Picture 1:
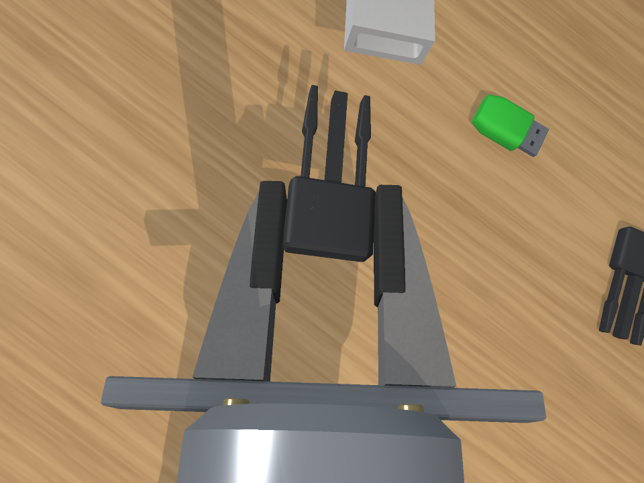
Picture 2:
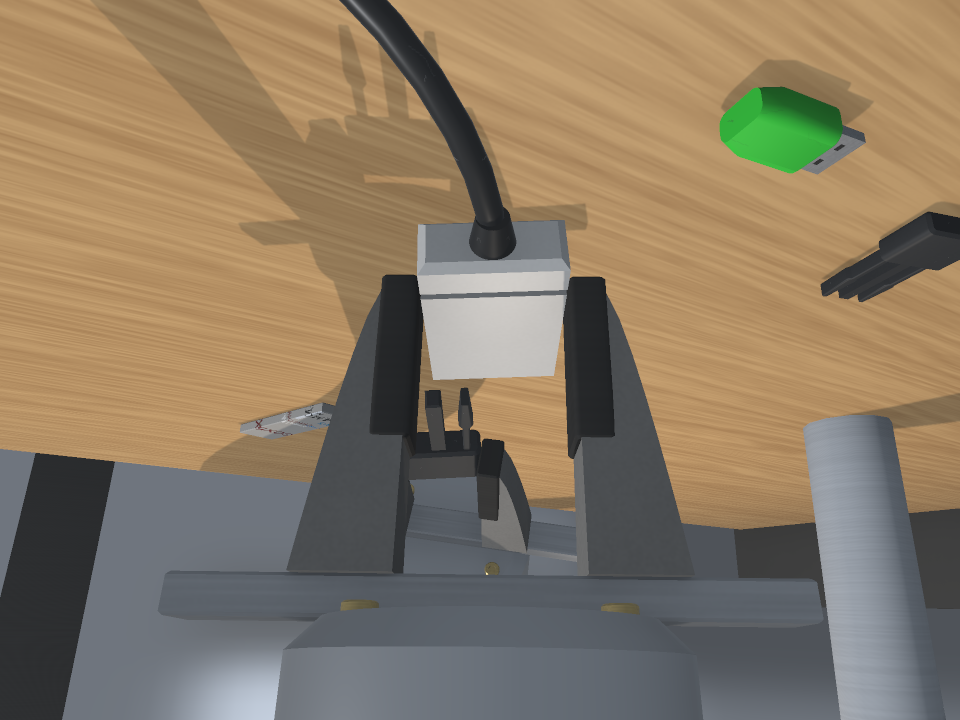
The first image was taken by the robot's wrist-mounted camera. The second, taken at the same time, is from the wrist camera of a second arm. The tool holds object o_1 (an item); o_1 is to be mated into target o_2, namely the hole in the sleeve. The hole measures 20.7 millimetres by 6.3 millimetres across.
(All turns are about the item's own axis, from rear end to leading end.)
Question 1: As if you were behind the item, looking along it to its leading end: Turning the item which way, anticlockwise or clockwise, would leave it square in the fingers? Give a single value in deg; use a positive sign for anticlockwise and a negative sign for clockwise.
12.0
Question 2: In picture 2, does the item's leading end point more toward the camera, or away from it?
toward
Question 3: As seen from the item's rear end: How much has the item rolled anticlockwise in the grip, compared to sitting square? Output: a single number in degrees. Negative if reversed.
-12.0
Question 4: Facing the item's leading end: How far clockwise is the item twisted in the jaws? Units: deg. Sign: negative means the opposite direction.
-12.0
